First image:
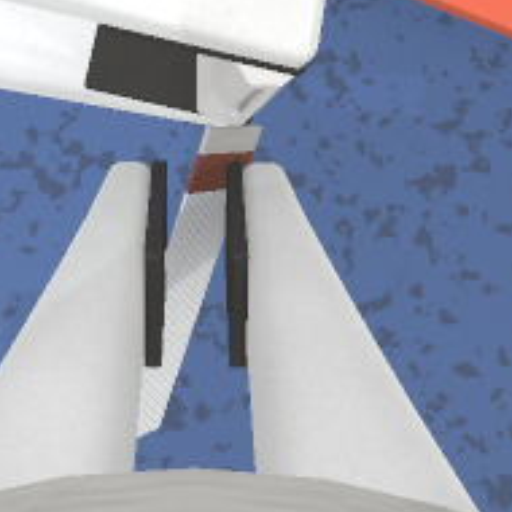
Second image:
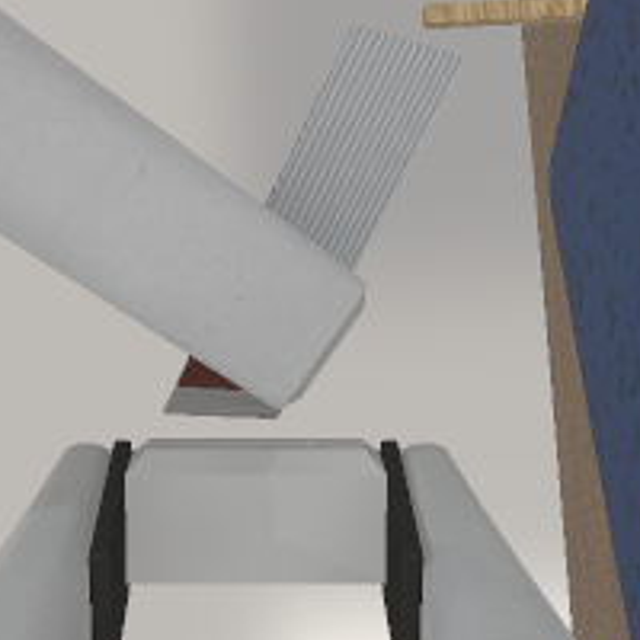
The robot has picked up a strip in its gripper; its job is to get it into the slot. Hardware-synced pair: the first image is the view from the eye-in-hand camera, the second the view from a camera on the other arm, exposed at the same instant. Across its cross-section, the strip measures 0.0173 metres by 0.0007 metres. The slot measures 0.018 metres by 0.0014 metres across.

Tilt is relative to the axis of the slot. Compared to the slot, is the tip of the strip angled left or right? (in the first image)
Right.
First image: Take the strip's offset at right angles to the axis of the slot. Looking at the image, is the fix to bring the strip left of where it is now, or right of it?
The fix is to bring it right.
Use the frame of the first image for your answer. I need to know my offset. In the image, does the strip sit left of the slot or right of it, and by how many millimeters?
Left of it, 1.7 mm
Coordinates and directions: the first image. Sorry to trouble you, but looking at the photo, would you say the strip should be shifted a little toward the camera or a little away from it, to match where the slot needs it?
away
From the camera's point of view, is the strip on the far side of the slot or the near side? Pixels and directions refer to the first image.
The near side
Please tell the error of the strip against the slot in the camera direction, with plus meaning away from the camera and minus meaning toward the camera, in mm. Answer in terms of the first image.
-3.1 mm
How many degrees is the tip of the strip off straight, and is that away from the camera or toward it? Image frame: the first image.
22°, toward the camera
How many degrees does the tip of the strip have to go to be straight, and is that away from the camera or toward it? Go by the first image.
22°, away from the camera
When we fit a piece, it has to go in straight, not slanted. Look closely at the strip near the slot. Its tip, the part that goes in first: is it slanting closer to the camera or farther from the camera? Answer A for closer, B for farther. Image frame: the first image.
A
